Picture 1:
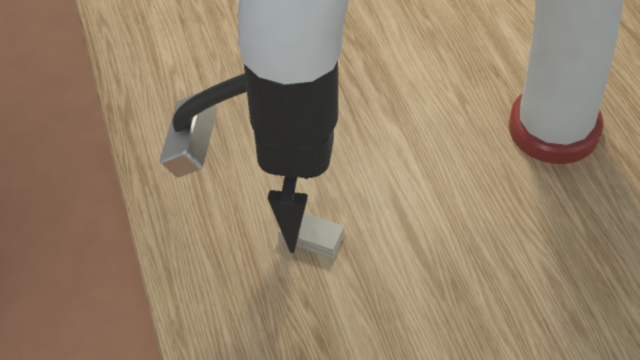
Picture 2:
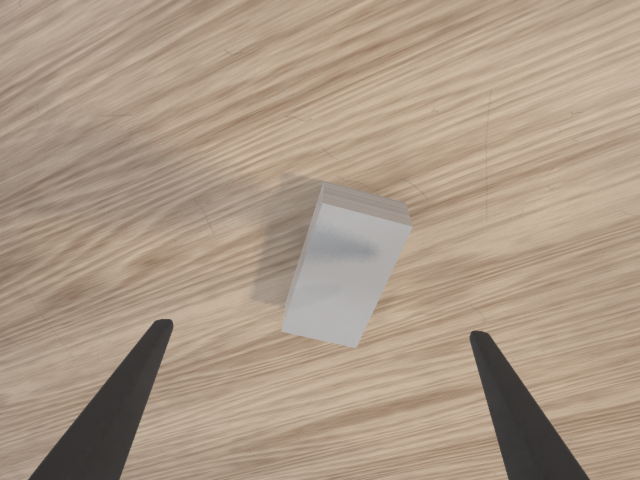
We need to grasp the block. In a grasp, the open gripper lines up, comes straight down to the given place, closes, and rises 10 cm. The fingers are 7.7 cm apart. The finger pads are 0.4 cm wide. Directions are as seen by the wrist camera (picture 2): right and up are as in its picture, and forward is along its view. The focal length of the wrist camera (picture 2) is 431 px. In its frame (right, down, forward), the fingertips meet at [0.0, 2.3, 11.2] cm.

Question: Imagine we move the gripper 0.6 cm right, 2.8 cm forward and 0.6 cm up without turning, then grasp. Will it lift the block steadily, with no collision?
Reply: No.

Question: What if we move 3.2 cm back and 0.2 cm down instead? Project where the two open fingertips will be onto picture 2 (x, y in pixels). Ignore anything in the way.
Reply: [113, 367] and [531, 383]

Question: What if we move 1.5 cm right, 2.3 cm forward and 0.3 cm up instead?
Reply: [246, 299] and [493, 308]

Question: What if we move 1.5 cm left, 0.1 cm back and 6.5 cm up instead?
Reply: [114, 70] and [414, 80]

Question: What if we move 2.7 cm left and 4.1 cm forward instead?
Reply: [135, 301] and [352, 309]

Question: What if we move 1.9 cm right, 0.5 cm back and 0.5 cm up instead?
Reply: [243, 306] and [553, 318]

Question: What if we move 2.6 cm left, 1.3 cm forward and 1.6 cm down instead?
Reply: [97, 371] and [362, 381]
